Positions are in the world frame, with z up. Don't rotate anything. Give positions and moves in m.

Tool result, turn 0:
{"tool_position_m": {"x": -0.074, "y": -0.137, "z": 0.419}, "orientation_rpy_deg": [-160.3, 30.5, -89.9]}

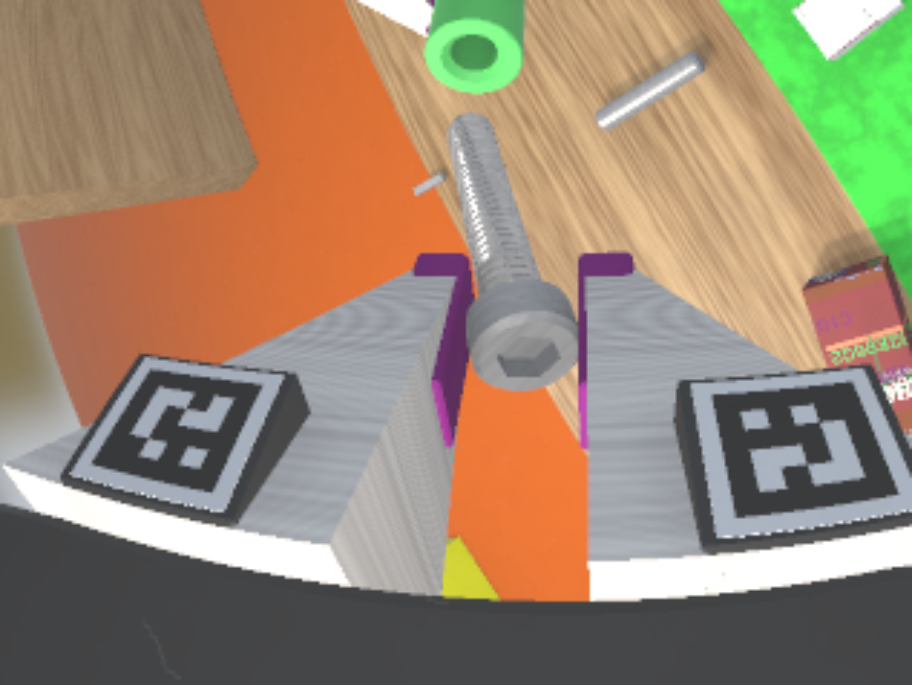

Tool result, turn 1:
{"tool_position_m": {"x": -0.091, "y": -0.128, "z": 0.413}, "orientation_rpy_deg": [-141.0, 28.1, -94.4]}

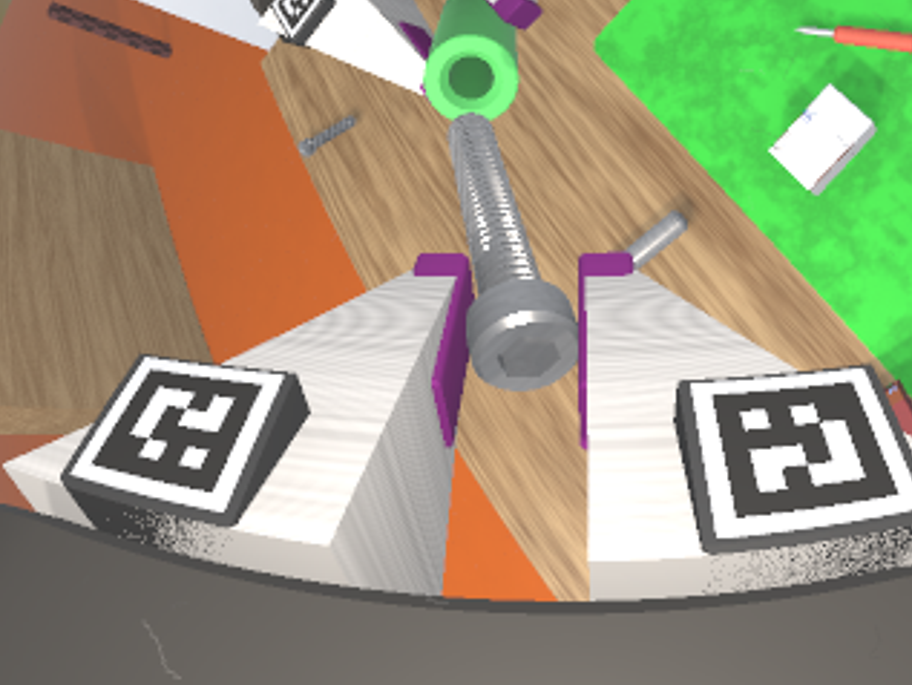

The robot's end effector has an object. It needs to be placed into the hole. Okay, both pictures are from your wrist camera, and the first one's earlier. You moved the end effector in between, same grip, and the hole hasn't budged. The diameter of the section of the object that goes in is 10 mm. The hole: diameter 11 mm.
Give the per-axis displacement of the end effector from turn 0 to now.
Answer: {"x": -0.017, "y": 0.009, "z": -0.006}
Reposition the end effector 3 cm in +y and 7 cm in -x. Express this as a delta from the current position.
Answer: {"x": -0.070, "y": 0.030, "z": 0.000}
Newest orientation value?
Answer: [-141.0, 28.1, -94.4]
